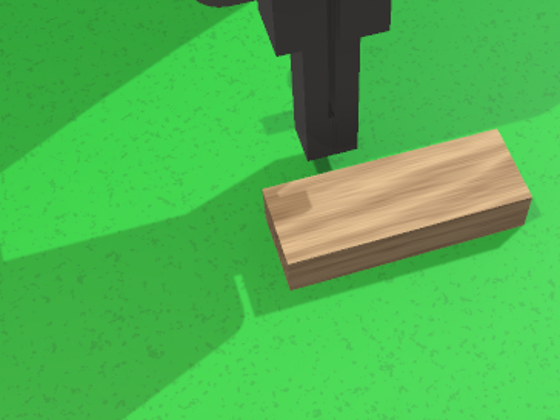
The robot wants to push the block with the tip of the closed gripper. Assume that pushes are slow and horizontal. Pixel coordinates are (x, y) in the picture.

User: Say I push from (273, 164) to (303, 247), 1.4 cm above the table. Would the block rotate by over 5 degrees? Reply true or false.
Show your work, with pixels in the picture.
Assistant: In the picture, it goes mostly down.
The center of mass is at (396, 207).
The push's line passes left of the center of mass.
Pushing down, left of the center of mass, turns it counterclockwise.
Answer: true
